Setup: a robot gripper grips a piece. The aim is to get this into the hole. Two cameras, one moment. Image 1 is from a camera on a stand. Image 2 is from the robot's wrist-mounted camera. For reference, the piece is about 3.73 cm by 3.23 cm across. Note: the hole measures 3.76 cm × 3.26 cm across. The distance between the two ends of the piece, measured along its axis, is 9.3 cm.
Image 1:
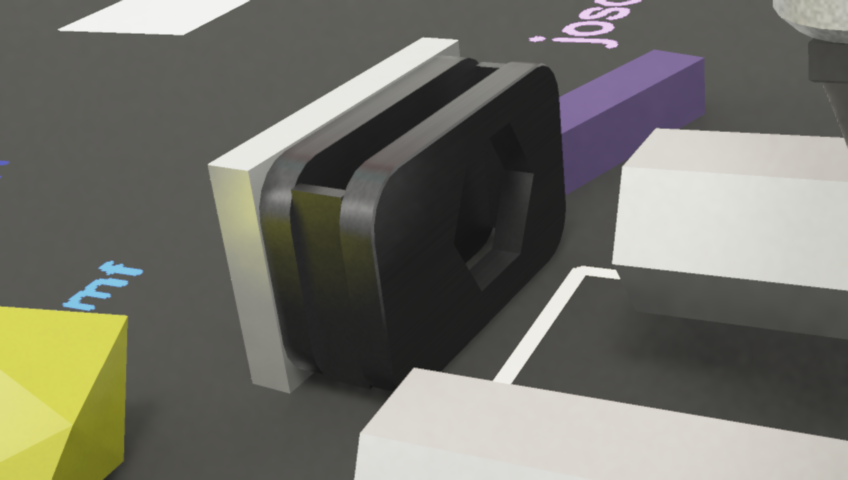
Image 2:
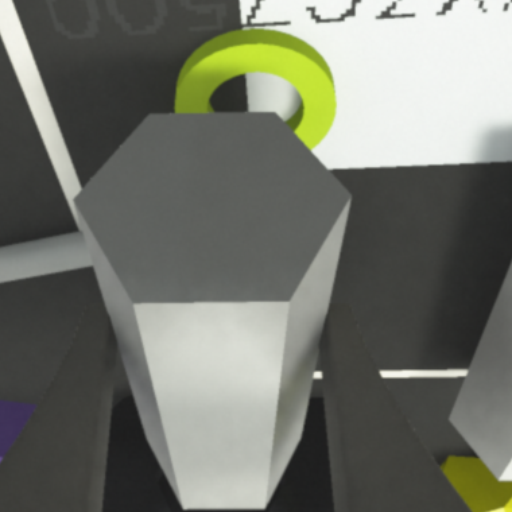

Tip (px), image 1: [646, 220]
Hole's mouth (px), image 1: [495, 206]
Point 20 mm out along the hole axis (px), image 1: [579, 219]
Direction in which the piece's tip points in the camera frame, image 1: [-0.86, -0.10, 0.50]
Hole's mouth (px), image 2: [219, 477]
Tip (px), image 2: [223, 438]
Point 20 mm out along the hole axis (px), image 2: [220, 451]
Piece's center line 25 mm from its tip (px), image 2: [221, 397]
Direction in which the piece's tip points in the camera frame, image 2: [0.02, 0.61, 0.80]
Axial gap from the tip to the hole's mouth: 35 mm
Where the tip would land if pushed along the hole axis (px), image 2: [222, 487]
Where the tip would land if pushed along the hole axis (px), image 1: [492, 197]
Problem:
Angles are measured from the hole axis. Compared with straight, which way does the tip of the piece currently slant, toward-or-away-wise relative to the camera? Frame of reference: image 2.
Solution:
Away from the camera
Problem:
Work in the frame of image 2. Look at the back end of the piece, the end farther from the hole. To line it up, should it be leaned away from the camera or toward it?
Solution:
Away
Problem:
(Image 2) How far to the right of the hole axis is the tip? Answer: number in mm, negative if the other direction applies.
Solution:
1
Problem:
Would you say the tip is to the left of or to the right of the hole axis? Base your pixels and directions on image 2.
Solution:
Right
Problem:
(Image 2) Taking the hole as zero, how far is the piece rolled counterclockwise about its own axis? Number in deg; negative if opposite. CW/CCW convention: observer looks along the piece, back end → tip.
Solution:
2
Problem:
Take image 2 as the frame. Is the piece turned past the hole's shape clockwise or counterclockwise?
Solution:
counterclockwise
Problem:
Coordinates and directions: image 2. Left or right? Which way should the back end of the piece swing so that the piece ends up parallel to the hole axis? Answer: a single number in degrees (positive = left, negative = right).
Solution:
-1
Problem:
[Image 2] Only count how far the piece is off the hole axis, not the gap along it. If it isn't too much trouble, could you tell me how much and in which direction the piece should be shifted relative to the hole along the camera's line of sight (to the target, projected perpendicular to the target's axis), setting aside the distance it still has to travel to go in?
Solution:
3 mm away from the camera
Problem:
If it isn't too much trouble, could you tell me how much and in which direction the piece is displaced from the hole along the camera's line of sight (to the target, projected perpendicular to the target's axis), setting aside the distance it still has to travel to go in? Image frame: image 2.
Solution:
3 mm toward the camera
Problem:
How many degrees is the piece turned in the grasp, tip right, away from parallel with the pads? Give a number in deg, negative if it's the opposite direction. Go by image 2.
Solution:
1
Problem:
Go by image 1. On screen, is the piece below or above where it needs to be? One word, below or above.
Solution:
above
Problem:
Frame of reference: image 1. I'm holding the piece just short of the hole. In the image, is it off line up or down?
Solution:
up
